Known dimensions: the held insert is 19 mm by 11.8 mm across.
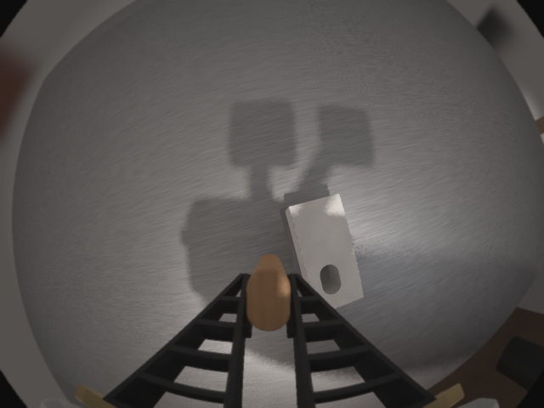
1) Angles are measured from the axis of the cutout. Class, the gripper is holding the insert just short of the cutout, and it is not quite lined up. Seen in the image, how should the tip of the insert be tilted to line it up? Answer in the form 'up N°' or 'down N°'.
up 2.1°
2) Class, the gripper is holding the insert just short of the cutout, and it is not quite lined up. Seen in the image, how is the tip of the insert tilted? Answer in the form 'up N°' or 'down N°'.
down 2.1°
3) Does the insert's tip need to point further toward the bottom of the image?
No
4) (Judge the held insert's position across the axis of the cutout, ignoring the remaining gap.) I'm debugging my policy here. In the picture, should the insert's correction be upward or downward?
Downward
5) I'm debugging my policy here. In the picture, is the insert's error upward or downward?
Upward
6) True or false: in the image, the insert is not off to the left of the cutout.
False
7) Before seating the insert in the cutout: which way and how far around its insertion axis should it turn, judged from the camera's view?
counterclockwise 14.8°
